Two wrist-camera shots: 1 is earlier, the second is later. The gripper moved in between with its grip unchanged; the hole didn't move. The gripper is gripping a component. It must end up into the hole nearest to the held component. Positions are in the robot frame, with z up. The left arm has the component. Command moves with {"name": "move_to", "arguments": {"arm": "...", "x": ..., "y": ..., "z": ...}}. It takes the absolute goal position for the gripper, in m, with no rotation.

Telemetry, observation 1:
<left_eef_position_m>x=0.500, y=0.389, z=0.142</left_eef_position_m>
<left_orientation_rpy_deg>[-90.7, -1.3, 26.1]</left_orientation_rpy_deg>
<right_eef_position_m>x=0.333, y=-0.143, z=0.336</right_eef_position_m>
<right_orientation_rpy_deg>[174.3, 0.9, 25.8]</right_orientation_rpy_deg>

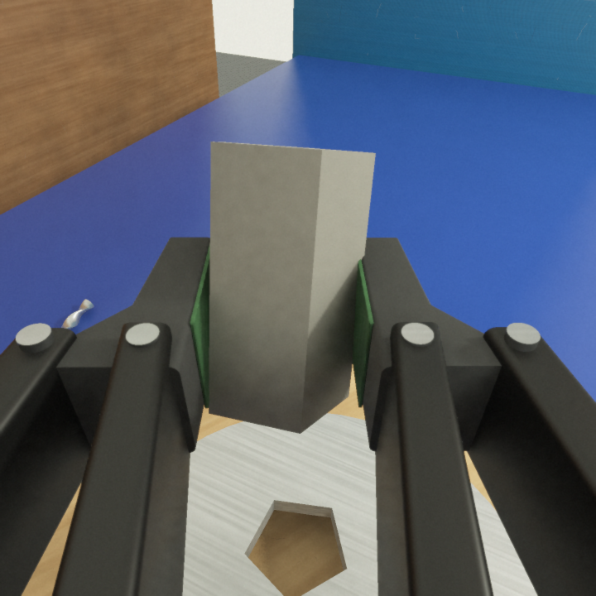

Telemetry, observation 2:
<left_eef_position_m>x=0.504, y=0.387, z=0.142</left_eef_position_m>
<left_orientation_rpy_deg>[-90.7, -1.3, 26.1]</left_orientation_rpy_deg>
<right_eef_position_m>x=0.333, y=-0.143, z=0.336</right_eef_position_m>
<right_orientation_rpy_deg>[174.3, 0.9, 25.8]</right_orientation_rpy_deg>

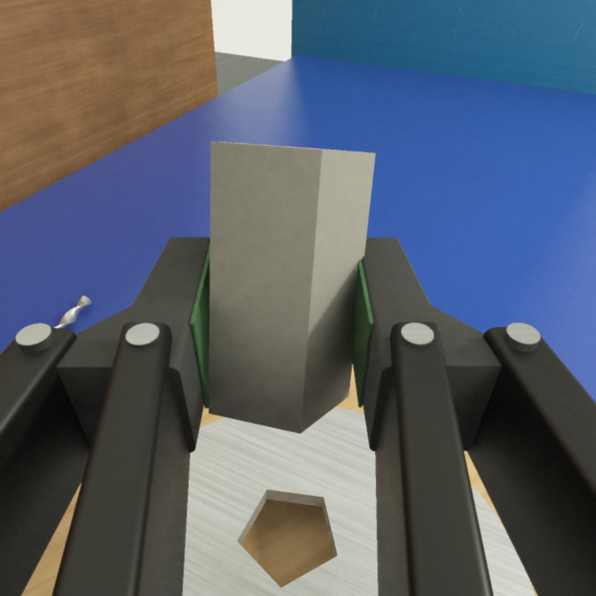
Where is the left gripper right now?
x=0.504, y=0.387, z=0.142

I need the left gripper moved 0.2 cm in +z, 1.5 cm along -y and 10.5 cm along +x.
{"name": "move_to", "arguments": {"arm": "left", "x": 0.609, "y": 0.372, "z": 0.144}}

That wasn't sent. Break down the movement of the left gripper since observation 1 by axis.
x=0.004, y=-0.002, z=0.000
